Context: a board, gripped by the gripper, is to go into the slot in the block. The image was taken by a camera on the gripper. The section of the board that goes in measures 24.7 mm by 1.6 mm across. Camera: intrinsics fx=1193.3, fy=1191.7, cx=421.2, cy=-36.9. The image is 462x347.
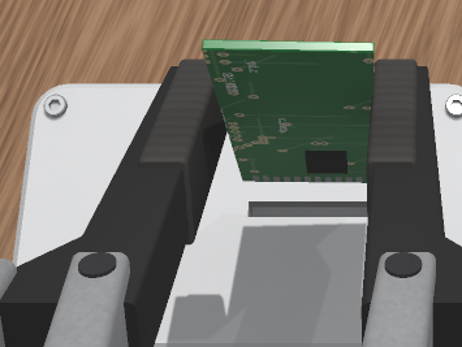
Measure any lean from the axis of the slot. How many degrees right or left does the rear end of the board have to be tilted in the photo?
3° left.
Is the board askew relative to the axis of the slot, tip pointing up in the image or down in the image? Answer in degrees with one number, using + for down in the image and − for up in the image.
3
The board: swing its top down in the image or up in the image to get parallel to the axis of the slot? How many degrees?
Down, 3°
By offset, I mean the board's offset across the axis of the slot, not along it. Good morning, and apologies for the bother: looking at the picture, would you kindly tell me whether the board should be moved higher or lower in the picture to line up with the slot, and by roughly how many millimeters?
Lower, by 3 mm
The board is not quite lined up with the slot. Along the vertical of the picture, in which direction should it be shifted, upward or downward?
Downward
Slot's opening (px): (312, 209)
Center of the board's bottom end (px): (306, 178)
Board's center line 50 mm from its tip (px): (294, 92)
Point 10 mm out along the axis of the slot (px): (307, 199)
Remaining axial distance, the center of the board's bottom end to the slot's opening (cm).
Hard to tell from nearly end-on: roughly 0.8 to 3.5 cm. A look from the side would settle it.
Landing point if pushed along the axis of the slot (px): (312, 192)
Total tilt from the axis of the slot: 4°
